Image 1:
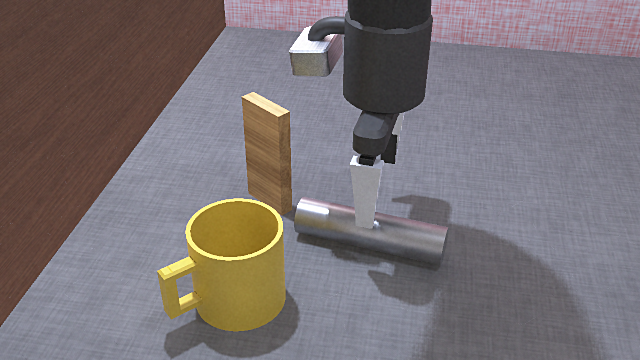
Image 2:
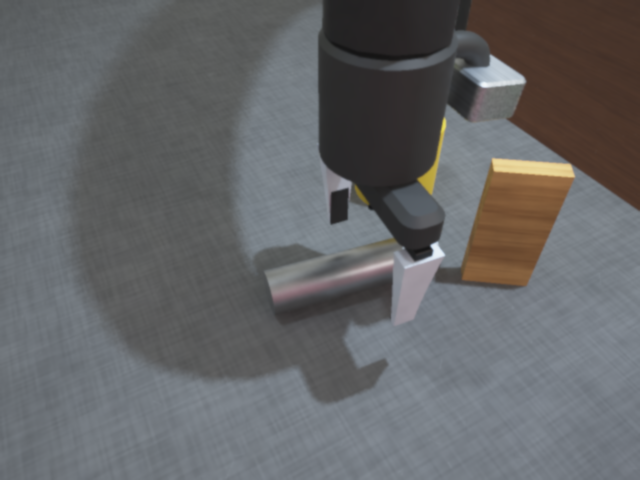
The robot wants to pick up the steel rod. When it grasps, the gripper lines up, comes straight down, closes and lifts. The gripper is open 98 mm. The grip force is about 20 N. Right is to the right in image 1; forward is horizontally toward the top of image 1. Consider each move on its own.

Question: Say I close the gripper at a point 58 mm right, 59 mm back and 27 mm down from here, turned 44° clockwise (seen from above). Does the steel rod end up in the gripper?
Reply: No.

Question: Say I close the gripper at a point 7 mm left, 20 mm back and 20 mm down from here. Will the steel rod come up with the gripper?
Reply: No

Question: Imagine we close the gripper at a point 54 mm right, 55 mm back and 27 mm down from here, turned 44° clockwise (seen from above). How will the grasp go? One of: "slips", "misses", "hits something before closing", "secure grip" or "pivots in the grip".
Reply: slips

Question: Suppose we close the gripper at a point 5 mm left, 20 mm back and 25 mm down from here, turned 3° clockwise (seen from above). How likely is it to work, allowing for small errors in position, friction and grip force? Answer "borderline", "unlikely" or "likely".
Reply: borderline

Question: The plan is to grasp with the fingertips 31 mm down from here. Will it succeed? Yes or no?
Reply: Yes

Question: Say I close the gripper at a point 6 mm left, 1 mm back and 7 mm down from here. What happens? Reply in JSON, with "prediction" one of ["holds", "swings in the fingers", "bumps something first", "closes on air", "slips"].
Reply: {"prediction": "closes on air"}

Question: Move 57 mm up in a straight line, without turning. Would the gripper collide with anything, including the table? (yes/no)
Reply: no

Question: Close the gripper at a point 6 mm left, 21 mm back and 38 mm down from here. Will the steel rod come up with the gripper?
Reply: Yes.

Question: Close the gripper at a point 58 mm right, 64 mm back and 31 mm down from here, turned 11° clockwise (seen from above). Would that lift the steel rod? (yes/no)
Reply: no

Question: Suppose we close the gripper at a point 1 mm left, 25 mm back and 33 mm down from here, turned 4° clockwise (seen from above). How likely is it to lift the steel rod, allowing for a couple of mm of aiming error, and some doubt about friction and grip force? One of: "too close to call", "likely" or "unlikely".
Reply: likely
